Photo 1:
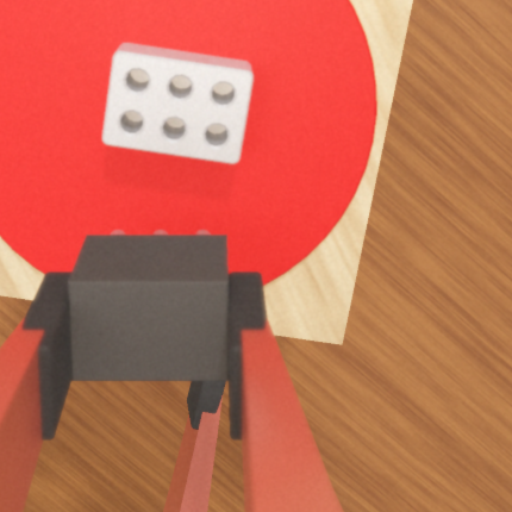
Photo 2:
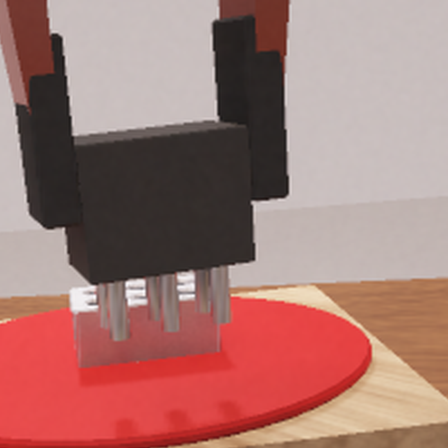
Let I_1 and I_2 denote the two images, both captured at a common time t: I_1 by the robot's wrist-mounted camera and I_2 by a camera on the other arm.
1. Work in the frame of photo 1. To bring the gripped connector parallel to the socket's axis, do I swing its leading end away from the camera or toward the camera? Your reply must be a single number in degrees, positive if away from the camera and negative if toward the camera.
0.0

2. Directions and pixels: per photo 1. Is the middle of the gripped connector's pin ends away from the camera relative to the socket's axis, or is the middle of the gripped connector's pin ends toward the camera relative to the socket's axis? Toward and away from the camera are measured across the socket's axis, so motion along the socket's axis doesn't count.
away

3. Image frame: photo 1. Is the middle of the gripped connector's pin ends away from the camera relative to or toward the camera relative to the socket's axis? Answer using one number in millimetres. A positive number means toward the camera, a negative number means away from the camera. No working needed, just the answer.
-28.9

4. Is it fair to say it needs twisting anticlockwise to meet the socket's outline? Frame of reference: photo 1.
No

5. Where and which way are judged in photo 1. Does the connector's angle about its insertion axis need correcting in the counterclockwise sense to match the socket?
No.
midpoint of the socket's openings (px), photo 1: [177, 108]
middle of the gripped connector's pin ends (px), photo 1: [160, 257]
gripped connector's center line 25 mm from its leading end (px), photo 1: [151, 319]
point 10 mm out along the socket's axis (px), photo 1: [174, 122]
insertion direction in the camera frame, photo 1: [0.00, -0.21, 0.98]
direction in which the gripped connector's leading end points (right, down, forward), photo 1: [0.00, -0.21, 0.98]
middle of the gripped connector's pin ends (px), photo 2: [164, 323]
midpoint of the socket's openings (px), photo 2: [140, 291]
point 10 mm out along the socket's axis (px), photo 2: [135, 237]
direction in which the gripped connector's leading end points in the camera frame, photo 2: [0.09, 0.94, 0.32]
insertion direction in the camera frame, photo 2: [0.09, 0.94, 0.32]
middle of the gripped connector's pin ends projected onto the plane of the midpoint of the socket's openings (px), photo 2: [165, 331]
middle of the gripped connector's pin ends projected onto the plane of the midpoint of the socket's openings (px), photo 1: [161, 254]
